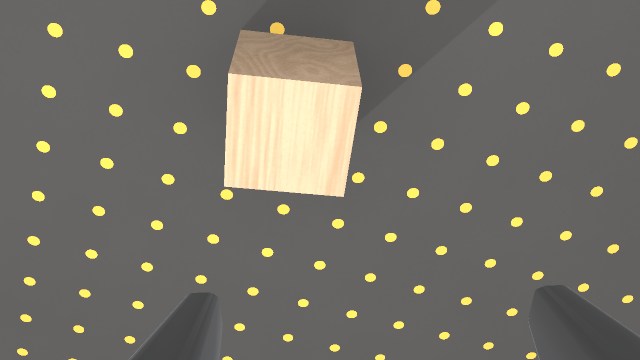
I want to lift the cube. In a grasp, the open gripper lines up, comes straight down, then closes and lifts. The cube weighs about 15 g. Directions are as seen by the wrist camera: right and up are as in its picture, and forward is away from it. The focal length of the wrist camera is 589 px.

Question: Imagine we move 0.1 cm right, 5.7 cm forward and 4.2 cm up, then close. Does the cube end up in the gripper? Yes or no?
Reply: No
